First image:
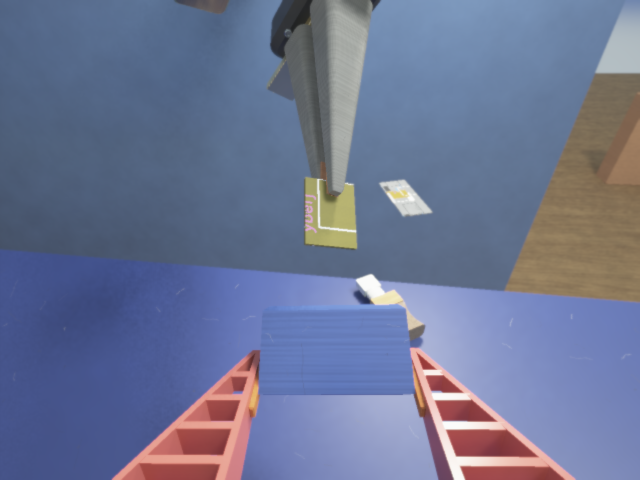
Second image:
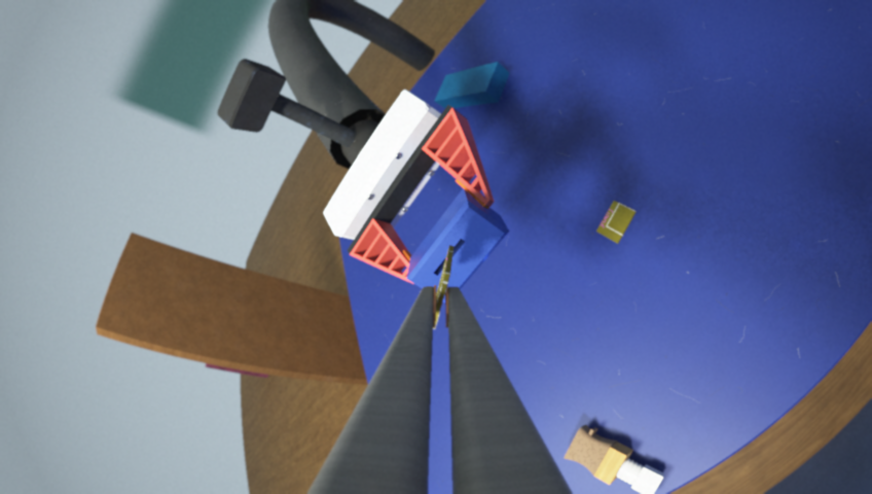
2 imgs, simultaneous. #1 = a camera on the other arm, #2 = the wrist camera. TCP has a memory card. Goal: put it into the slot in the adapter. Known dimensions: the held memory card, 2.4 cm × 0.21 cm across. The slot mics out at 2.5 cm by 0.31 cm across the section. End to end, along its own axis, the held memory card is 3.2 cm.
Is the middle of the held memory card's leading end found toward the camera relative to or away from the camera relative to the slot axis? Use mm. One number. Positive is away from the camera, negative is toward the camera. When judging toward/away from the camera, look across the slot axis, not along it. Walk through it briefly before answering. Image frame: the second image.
The second image: leading end at (445, 269), slot at (449, 257)
The first image: leading end at (331, 247), slot at (340, 310)
Let g be the gap along the axis, d the offset away from the second image's camera, and s the offset to the right in the second image
s ≈ -2.1 mm
In the second image it looks 5.3 mm out along the axis: 0.4 g + 0.92 d + 0.01 s = 5.3
In the first image it looks 27.0 mm out along the axis: 0.97 g - 0.14 d - 0.17 s = 27.0
Solving: g = 26.6 mm, d = -5.8 mm
Final answer: -5.8

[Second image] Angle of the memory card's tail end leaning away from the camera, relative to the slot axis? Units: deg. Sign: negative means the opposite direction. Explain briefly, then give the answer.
If it were straight, the memory card would be seen about 25° from end-on
It's seen about 22° from end-on
Its tail end leans 25 - 22 = 3° toward the camera, so its leading end points away from the camera
Final answer: -3

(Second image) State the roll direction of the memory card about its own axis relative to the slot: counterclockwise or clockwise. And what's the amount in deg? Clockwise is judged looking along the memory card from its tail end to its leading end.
23° counterclockwise

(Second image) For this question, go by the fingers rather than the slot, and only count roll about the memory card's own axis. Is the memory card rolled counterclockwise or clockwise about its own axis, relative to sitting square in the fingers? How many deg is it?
13° clockwise

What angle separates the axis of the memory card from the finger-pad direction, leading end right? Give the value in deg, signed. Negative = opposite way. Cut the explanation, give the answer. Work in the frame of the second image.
4

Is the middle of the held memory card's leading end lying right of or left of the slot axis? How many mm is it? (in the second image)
2.1 mm left

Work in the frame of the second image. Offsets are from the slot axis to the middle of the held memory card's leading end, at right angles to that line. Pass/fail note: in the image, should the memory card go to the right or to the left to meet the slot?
To the right
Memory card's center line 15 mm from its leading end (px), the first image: (330, 215)
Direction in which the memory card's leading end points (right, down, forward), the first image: [0.01, 0.95, -0.32]
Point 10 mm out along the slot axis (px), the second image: (449, 265)
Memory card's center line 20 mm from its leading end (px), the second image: (442, 288)
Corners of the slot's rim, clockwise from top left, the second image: (460, 238), (465, 241), (437, 276), (433, 273)
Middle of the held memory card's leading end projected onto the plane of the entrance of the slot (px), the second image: (444, 248)
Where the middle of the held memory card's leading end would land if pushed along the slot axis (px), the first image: (332, 307)

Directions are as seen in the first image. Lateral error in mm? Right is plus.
-3.0 mm
